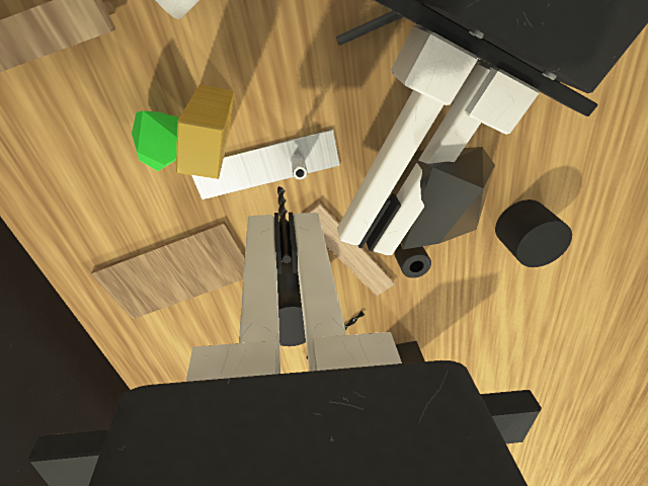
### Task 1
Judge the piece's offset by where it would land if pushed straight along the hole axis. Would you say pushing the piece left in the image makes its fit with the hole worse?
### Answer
Yes
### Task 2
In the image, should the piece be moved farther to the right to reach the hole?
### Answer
Yes
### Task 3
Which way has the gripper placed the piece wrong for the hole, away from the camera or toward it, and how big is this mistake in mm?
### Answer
Away from the camera, 6.2 mm.
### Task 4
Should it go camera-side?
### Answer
Yes.
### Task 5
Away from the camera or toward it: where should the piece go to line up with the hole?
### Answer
Toward it
